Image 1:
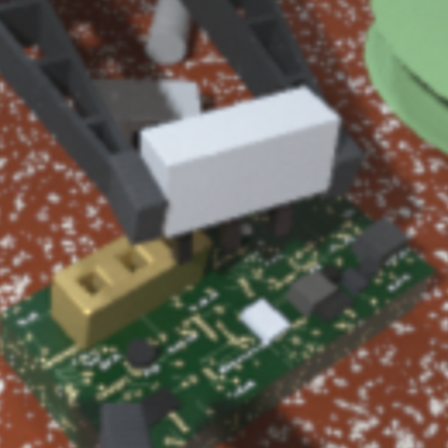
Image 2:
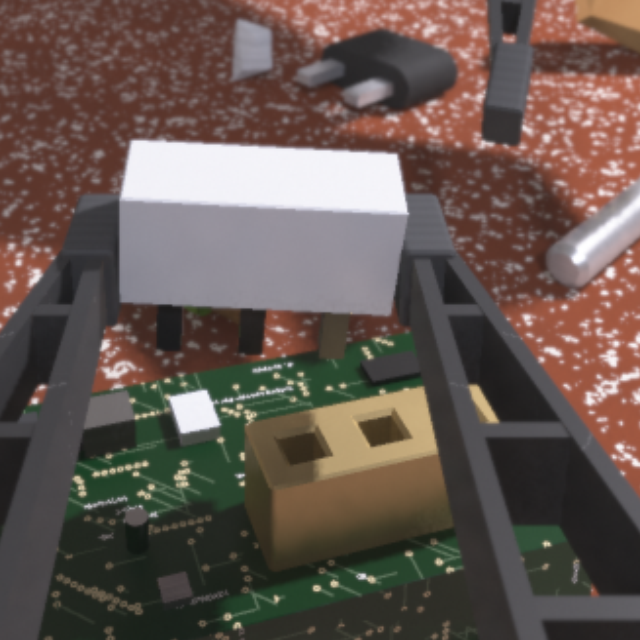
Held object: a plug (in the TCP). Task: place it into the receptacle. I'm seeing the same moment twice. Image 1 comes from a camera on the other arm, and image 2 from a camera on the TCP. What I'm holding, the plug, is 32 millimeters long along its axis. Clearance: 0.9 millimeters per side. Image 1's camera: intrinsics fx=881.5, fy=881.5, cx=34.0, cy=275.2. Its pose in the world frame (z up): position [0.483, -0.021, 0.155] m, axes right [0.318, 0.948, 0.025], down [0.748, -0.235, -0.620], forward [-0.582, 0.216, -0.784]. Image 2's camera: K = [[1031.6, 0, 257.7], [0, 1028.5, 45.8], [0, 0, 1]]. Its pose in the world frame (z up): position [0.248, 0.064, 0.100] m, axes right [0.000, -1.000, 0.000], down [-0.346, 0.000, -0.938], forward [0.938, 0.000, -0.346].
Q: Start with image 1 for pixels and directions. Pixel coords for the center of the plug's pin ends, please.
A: (230, 244)
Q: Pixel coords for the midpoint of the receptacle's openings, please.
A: (134, 257)
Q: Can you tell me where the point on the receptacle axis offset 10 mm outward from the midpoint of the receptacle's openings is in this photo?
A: (139, 229)
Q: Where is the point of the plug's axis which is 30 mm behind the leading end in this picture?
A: (239, 132)
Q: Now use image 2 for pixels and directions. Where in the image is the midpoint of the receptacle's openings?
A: (381, 427)
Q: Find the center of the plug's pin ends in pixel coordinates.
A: (250, 345)
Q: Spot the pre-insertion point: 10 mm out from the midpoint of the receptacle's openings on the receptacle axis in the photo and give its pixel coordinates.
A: (384, 369)
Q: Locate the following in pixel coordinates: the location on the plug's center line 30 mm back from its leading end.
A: (263, 186)
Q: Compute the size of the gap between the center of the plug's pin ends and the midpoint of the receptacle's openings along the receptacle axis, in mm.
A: 7.7 mm
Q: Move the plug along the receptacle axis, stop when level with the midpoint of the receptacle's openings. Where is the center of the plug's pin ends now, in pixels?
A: (250, 388)
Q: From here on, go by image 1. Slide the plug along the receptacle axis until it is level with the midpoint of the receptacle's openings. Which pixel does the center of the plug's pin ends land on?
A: (223, 266)
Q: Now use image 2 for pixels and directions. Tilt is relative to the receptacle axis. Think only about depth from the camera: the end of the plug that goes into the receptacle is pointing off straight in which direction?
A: Away from the camera
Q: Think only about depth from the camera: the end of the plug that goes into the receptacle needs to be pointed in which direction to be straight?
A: Toward the camera
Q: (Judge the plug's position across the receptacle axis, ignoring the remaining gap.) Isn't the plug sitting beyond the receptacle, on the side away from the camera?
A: Yes
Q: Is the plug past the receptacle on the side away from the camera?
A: Yes
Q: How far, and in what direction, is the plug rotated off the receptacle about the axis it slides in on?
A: 17 degrees clockwise
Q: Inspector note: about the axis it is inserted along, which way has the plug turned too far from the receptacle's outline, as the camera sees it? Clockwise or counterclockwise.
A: clockwise
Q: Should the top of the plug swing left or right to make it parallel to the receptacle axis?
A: left
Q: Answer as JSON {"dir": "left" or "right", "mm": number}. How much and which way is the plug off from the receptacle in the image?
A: {"dir": "left", "mm": 19.4}
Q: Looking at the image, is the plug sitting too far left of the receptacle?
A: Yes
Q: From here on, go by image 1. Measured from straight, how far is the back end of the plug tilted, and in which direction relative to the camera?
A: 6°, away from the camera
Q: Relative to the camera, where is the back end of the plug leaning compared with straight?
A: Away from the camera
